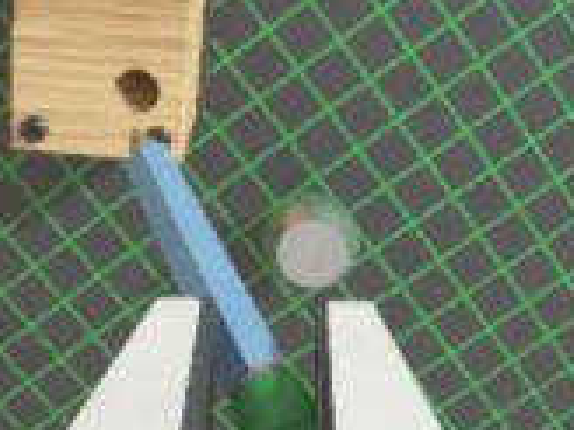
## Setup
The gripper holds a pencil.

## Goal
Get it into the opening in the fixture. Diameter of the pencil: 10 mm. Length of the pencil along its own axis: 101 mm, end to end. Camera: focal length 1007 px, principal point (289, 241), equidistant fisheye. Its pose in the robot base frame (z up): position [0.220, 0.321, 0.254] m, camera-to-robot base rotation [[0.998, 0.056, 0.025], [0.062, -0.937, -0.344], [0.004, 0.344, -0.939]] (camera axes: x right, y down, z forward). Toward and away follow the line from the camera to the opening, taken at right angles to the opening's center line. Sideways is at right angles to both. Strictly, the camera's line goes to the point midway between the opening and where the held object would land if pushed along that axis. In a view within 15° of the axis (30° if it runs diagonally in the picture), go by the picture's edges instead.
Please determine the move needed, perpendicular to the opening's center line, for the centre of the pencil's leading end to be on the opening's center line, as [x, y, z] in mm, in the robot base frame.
[-2.0, 2.5, 0.2]
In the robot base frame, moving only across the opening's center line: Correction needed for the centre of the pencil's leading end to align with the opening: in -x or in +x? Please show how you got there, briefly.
Move right ≈ -2.9 mm, along [0.92, -0.40, -0.04]
Move away from the camera ≈ -1.6 mm, along [-0.40, -0.91, -0.09]
x: -2.9 × 0.92 + -1.6 × -0.4 = -2.0 mm
So: -x
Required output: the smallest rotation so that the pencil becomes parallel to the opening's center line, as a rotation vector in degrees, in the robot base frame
[-3, -19, -2]
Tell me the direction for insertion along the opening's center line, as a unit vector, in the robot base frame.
[0.00, 0.10, -1.00]
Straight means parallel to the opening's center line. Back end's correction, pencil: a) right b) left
b
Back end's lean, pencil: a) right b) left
a
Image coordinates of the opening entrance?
(136, 91)
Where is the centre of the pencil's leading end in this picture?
(133, 129)
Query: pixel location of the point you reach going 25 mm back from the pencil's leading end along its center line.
(158, 180)
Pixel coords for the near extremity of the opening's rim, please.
(146, 70)
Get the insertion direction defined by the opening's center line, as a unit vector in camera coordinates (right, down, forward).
[0.01, -0.44, 0.90]
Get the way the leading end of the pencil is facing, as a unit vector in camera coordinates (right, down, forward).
[-0.32, -0.47, 0.82]
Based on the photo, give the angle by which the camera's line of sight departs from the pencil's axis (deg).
25
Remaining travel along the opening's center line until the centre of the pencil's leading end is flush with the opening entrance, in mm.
17.5 mm
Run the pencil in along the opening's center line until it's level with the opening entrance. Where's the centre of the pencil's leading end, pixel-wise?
(145, 103)
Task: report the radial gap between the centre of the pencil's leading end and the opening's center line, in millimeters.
3.3
